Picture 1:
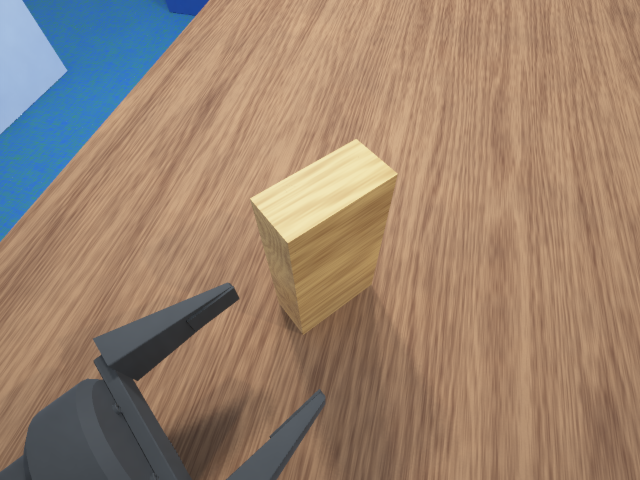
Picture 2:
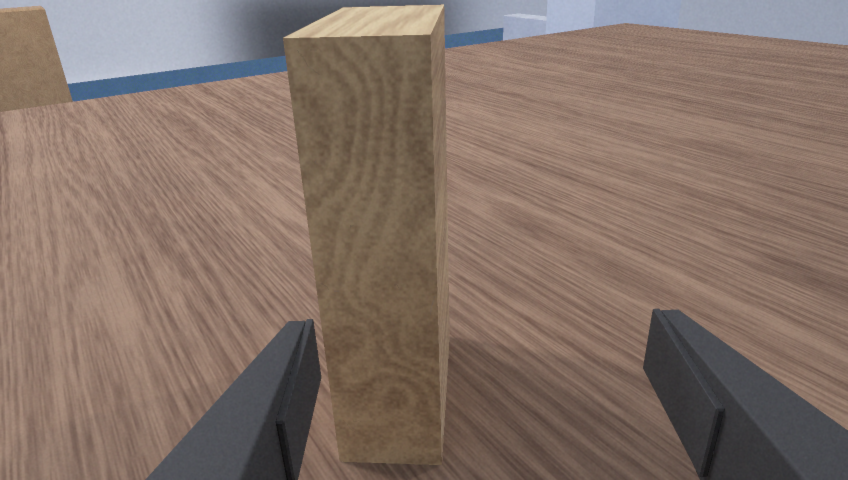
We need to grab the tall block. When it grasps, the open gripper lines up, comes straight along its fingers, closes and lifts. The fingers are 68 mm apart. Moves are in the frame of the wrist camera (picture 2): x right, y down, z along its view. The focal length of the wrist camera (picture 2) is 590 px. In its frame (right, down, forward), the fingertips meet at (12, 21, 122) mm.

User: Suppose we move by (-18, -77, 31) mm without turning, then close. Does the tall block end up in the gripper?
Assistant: Yes

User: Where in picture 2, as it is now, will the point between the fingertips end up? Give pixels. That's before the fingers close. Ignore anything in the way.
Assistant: (399, 24)

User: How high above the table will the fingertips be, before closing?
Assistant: 114 mm

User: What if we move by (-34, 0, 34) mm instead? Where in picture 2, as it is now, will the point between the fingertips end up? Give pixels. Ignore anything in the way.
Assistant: (339, 320)

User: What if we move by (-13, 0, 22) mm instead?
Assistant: (420, 327)

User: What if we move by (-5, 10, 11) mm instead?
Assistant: (453, 379)

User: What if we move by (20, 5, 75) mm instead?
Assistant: (520, 319)

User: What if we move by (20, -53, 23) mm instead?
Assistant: (555, 111)

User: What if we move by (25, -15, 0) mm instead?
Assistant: (605, 269)

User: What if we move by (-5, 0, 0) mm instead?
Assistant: (457, 343)

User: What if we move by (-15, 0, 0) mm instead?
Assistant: (409, 343)
